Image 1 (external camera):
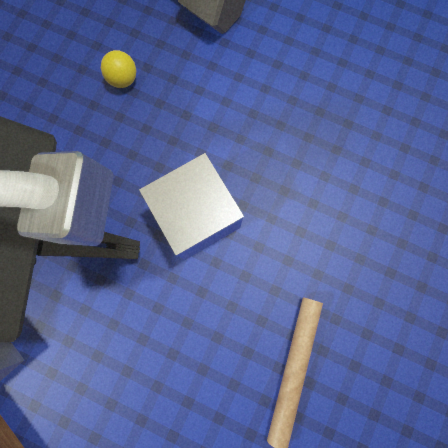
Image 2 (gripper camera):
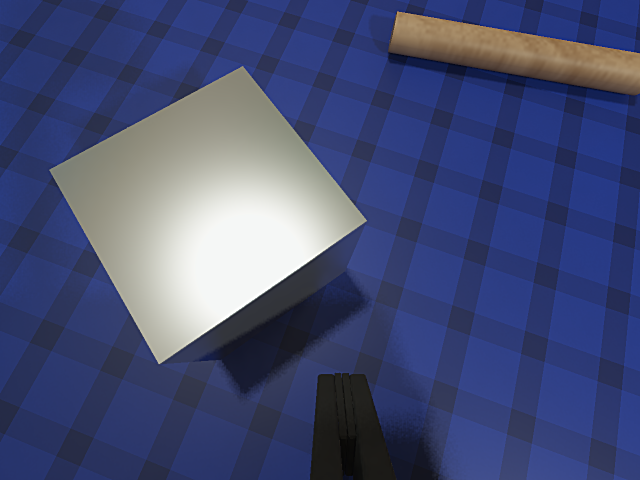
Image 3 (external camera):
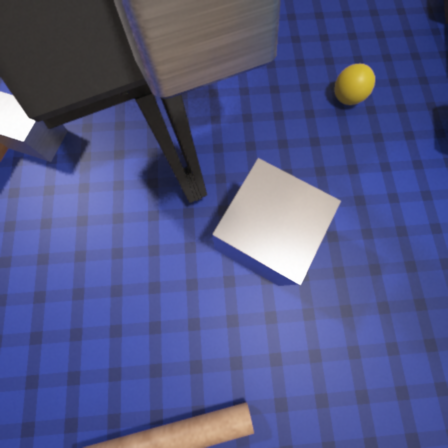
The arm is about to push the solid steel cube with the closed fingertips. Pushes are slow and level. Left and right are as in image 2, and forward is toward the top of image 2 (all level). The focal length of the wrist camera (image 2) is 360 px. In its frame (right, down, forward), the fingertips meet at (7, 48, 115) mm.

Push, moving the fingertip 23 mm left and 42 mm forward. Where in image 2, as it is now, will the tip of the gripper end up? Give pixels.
(274, 263)

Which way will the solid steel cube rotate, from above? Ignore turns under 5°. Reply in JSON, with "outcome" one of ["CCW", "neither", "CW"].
{"outcome": "CCW"}

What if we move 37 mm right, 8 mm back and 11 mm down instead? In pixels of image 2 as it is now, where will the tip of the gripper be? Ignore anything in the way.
(446, 414)

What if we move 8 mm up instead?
(342, 393)

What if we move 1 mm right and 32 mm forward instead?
(342, 291)
